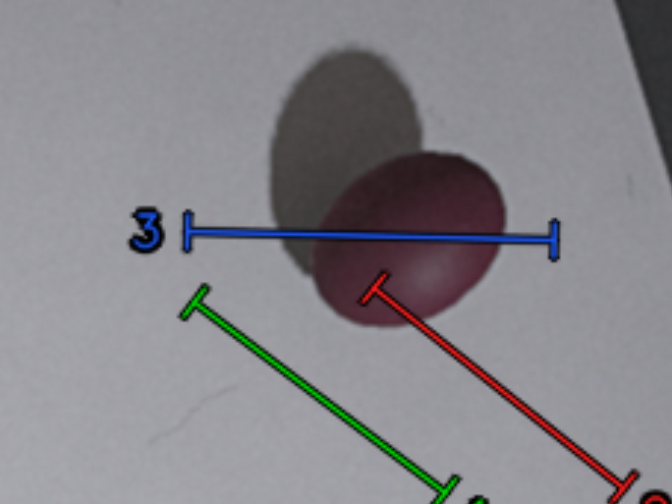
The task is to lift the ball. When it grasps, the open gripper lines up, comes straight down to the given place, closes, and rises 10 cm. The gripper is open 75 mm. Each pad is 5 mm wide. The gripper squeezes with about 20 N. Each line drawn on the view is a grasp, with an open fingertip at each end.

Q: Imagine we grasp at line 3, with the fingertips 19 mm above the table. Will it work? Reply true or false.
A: true
